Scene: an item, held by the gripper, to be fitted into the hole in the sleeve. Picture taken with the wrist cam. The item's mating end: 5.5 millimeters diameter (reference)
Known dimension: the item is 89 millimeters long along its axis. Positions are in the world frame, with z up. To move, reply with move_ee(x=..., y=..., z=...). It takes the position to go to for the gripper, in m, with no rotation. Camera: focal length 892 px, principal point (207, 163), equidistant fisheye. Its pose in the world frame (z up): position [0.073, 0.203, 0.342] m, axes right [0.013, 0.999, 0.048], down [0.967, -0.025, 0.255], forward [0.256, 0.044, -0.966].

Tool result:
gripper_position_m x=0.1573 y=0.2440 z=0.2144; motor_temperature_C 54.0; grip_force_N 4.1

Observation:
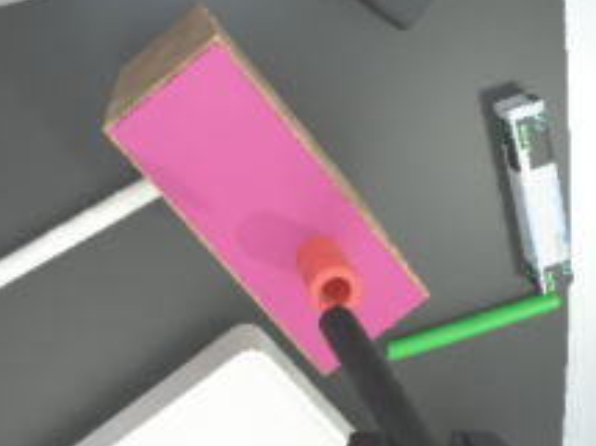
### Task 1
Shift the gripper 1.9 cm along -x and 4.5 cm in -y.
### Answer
move_ee(x=0.1383, y=0.1990, z=0.2144)

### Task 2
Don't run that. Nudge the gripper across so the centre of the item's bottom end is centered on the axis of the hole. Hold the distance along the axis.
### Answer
move_ee(x=0.1614, y=0.2501, z=0.2144)

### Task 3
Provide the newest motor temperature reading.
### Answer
54.0 C
